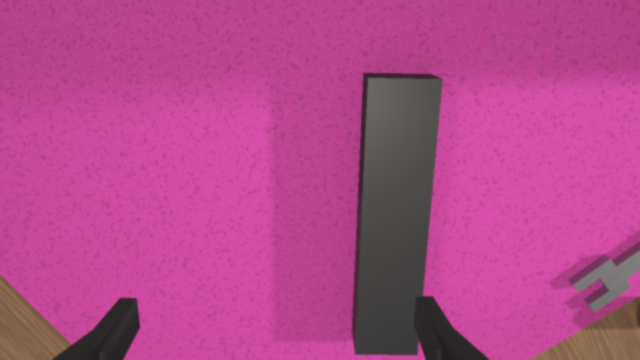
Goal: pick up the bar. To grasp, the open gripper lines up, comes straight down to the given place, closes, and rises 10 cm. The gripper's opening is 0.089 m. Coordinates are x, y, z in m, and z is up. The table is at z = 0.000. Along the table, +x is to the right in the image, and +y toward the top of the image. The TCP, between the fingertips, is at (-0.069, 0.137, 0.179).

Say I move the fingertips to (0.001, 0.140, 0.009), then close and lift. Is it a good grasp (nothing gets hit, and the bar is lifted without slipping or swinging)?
Yes

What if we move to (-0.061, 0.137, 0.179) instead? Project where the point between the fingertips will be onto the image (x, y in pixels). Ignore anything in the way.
(301, 311)

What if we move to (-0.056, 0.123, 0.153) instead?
(316, 306)

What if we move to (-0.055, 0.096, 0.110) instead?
(318, 307)

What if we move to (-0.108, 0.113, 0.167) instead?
(173, 353)

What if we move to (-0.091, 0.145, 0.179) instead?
(209, 291)

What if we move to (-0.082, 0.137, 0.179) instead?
(236, 311)
